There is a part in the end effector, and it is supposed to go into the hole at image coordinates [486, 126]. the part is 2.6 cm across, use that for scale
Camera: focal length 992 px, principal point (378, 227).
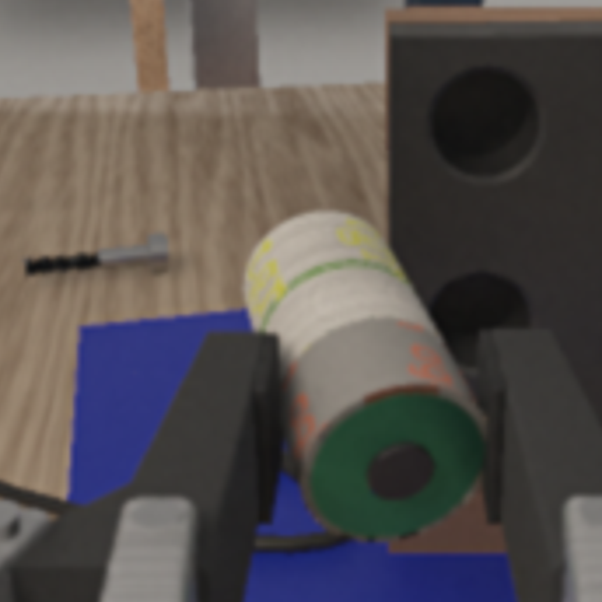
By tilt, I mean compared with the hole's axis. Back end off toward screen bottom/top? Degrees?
Toward screen bottom, 9°
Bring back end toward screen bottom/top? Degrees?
Toward screen top, 9°
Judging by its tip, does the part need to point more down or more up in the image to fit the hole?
down
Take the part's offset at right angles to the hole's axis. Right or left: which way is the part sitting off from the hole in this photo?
left
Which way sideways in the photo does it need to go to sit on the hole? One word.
right
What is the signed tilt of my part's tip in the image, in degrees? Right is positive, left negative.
-15°
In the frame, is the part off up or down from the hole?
down
